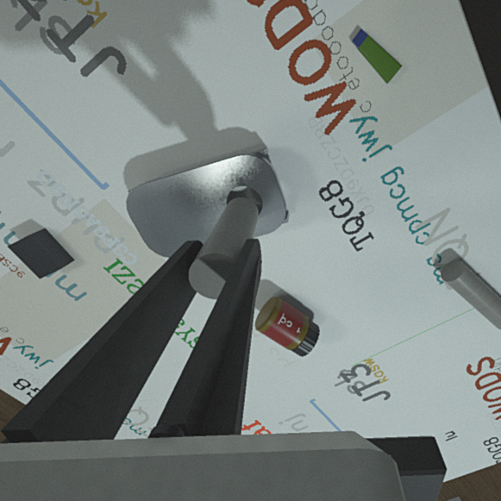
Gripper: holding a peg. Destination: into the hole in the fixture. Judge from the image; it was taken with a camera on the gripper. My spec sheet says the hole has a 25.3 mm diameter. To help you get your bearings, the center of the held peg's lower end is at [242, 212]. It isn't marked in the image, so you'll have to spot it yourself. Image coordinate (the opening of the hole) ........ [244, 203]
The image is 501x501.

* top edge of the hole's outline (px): [242, 186]
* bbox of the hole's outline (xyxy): [226, 186, 262, 220]
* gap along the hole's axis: 10.0 mm
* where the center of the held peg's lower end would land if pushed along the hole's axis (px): [245, 208]
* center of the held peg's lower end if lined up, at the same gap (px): [241, 208]
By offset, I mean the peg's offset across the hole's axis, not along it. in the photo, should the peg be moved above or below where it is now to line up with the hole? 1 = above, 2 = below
1
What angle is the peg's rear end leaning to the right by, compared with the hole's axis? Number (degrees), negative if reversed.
5
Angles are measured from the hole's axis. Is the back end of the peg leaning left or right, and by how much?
Right, 5°
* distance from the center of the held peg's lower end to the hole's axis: 3.3 mm
